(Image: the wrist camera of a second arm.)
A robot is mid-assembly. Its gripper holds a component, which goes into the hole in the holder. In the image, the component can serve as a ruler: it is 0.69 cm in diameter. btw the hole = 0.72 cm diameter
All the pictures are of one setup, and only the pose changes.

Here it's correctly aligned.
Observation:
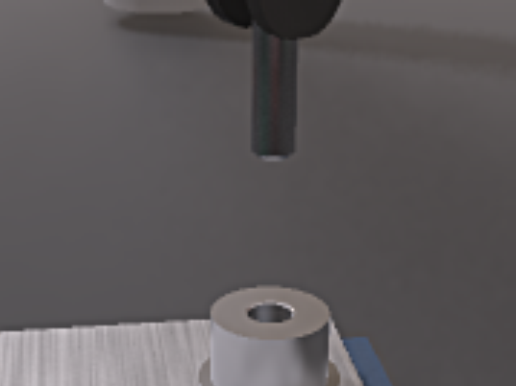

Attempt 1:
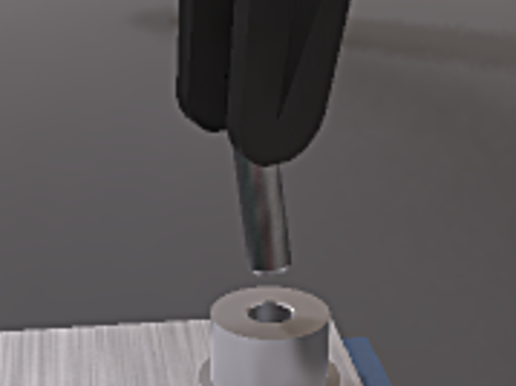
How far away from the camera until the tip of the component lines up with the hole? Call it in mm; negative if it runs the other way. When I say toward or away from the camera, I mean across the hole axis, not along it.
+1.9
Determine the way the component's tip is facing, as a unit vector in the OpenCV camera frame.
[0.13, 0.98, 0.13]

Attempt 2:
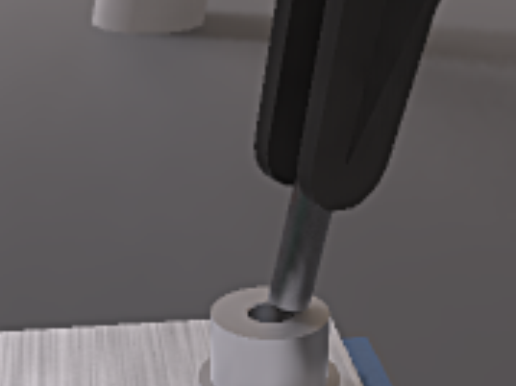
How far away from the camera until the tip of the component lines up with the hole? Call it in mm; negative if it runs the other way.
-1.0
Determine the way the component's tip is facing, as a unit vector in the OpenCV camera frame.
[-0.20, 0.94, 0.27]

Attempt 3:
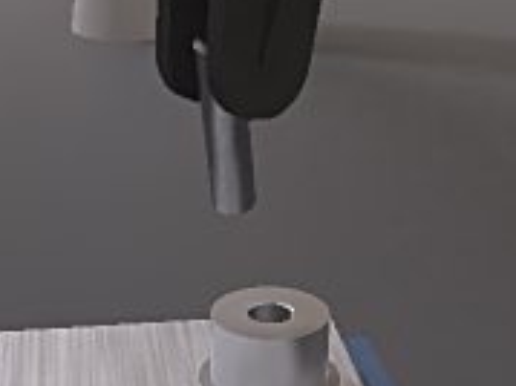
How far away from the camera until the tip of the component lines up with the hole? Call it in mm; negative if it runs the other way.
-0.1
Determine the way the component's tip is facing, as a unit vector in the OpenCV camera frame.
[0.06, 0.79, 0.61]

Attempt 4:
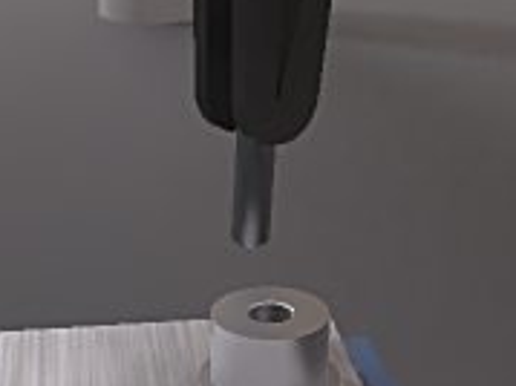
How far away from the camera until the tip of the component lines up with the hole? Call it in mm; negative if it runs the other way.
-22.0
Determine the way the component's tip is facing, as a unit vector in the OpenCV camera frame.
[-0.06, 0.97, 0.24]

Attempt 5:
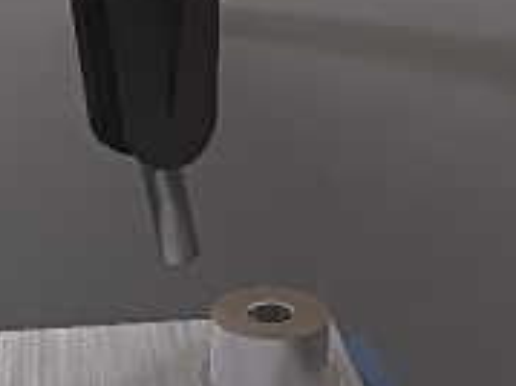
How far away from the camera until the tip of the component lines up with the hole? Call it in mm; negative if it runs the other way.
-19.6
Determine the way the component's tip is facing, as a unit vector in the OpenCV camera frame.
[0.17, 0.92, 0.35]

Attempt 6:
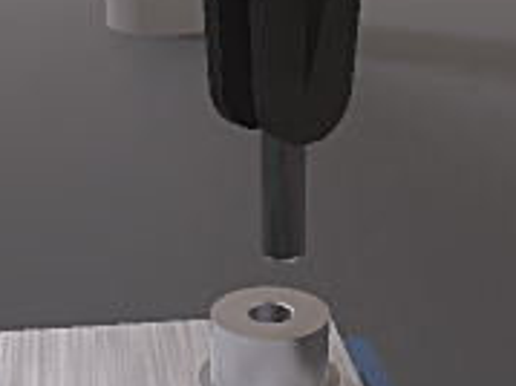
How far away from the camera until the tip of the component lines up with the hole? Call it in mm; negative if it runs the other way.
+4.3
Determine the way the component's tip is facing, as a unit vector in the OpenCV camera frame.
[0.01, 0.97, 0.23]
